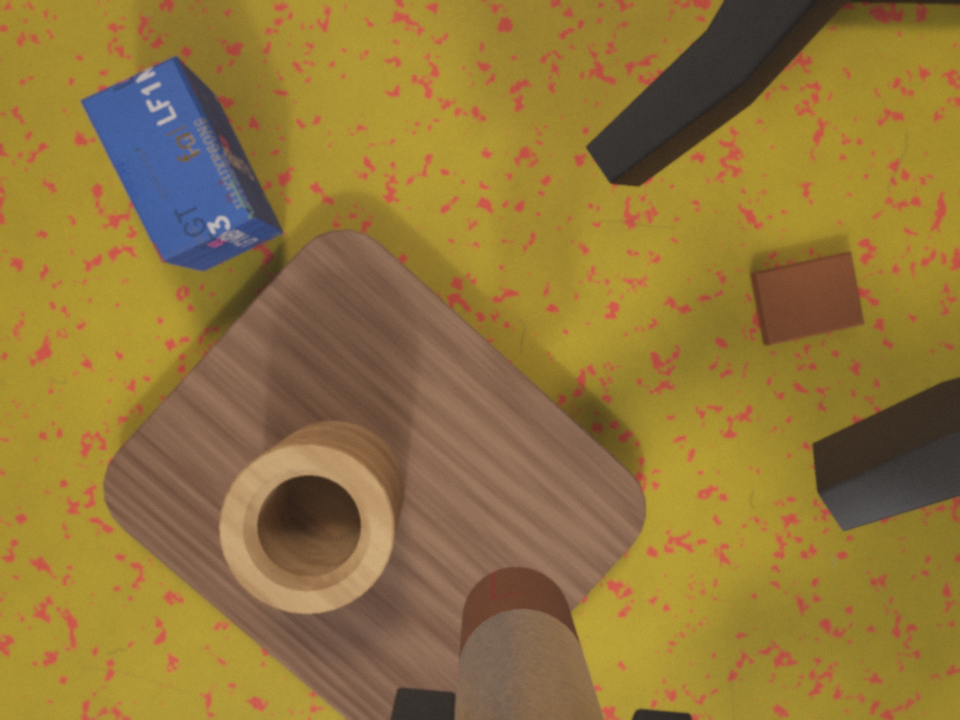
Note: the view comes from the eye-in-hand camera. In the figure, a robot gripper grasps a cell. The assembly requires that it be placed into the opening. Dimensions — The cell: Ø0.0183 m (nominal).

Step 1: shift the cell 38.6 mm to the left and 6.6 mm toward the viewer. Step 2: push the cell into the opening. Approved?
No. Tilt the cell's back end 3 degrees to the right, pivoting on its leading end. Then make that move, and slide it straight in.
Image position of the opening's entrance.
(307, 529)
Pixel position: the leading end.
(516, 619)
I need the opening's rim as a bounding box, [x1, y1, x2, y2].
[254, 477, 359, 580]
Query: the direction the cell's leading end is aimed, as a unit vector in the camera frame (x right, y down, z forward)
[0.00, -0.04, 1.00]
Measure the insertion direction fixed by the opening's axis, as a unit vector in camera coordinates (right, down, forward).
[-0.04, -0.05, 1.00]
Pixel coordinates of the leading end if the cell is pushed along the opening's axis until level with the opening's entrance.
(510, 595)
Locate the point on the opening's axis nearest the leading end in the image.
(294, 547)
